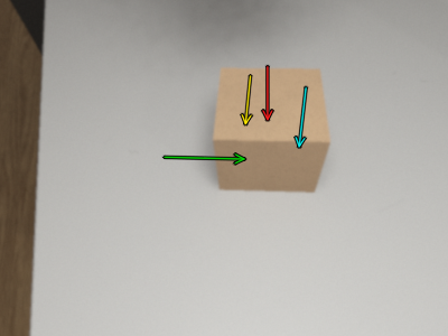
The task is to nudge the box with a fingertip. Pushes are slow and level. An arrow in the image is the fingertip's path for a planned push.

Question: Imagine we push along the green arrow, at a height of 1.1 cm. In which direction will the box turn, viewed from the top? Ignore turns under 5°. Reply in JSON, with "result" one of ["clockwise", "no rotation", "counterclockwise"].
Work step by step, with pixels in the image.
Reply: The push goes from (164, 157) to (244, 159).
In the image, it goes mostly right.
The center of mass is at (268, 131). Projected to the push's height, it's at (267, 147).
The push's line passes below the center of mass.
Pushing right, below the center of mass, turns it counterclockwise.
Answer: {"result": "counterclockwise"}
